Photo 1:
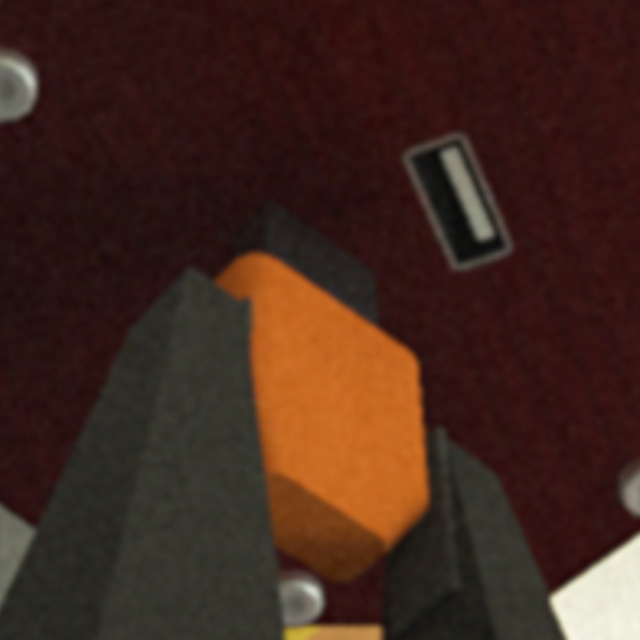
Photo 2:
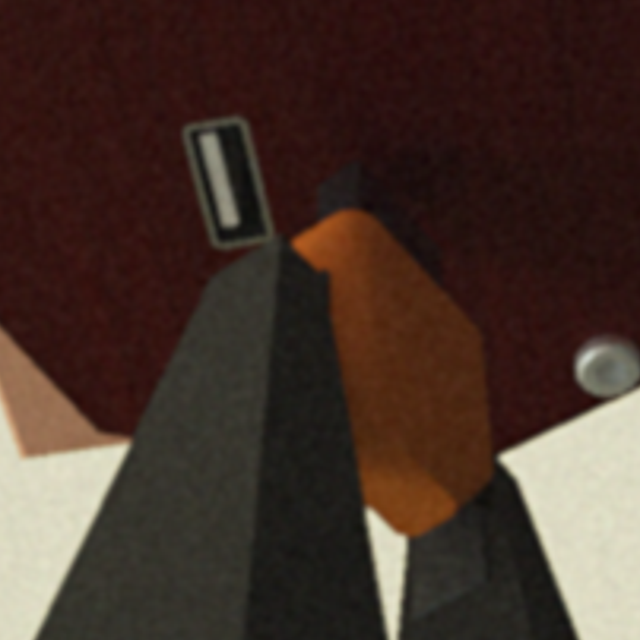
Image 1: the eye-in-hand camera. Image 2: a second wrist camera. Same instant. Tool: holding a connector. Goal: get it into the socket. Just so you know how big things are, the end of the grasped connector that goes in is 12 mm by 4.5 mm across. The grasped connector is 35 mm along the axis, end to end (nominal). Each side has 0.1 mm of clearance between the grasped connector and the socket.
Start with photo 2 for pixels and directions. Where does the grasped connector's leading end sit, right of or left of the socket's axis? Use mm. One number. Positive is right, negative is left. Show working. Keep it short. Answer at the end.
Tip at [380, 216], socket at [229, 184]
Gap along the axis ≈ 4.2 mm
Pushed straight in, it lands at [379, 190]
Its miss has a component of 150.9 px right
Scale that way ≈ 11.37 px/mm
Offset = 150.9 / 11.37 = 13.3 mm
Answer: +13.3
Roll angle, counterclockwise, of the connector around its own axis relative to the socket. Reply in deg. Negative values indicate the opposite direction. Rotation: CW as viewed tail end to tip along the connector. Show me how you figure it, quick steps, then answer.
Across its tip, its midline runs from [359, 229] to [401, 203]
Matched to the socket, that would run from [355, 220] to [406, 212]
So it's rolled about 27° counterclockwise
Answer: +27
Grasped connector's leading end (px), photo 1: [305, 251]
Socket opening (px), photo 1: [458, 202]
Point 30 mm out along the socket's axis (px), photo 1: [484, 424]
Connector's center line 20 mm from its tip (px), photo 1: [307, 398]
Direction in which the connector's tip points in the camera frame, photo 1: [-0.01, -0.58, 0.82]
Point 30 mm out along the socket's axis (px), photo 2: [211, 396]
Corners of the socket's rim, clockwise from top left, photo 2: [187, 130], [240, 121], [269, 236], [217, 244]
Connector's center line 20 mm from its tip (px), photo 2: [384, 357]
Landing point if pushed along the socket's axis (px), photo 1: [305, 224]
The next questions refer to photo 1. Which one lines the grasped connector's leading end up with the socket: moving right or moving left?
Right
